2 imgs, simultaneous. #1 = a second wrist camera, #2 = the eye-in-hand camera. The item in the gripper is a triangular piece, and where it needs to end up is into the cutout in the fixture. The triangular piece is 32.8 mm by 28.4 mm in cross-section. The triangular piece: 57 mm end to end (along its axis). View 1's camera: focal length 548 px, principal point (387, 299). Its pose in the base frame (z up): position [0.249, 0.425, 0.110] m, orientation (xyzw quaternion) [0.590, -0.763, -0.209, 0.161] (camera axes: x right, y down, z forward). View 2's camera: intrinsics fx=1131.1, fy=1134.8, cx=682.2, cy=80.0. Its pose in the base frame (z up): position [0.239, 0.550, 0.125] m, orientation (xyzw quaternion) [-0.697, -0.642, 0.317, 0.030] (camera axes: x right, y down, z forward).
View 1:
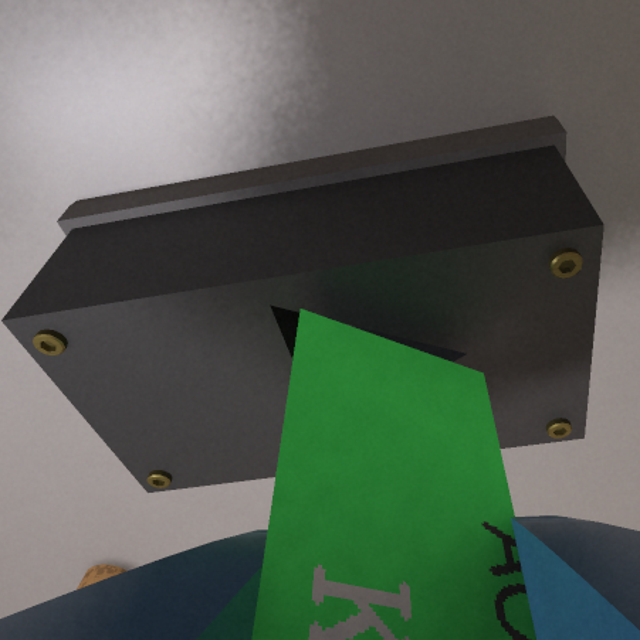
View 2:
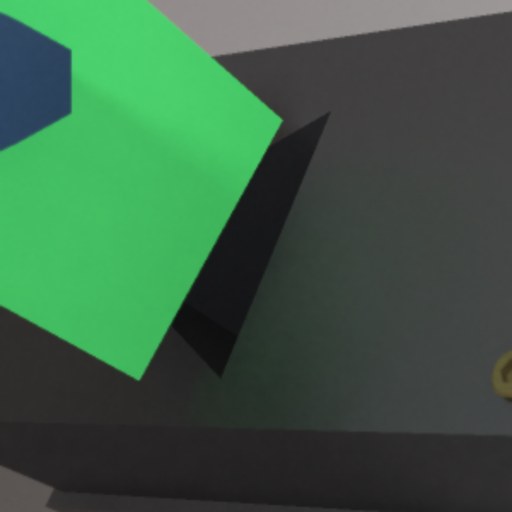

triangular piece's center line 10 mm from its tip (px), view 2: (94, 191)
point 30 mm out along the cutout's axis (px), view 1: (350, 532)
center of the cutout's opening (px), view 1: (354, 369)
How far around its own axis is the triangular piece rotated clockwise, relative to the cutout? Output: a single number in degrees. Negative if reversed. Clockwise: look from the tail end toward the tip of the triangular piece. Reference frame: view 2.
7
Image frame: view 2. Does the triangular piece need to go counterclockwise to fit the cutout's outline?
Yes
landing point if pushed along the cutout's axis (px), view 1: (371, 359)
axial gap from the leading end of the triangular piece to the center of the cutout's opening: 4.7 mm
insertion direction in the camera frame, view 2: [0.38, 0.58, 0.71]
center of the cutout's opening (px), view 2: (215, 238)
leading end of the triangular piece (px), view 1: (371, 379)
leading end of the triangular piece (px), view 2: (159, 236)
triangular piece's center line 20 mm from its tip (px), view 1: (371, 486)
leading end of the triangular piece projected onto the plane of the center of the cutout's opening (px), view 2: (187, 255)
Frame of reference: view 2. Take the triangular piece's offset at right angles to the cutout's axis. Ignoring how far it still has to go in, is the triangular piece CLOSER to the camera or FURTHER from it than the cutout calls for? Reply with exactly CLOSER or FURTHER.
FURTHER
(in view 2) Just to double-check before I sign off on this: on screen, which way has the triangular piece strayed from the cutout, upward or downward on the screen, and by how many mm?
Downward, 3.3 mm
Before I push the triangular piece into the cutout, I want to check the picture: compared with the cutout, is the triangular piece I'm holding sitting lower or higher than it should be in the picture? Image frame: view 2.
lower
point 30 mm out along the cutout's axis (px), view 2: (12, 92)
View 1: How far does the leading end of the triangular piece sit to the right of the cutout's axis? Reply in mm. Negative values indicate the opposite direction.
2.9
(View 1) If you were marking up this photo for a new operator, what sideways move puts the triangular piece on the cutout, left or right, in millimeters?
Left, 2.9 mm
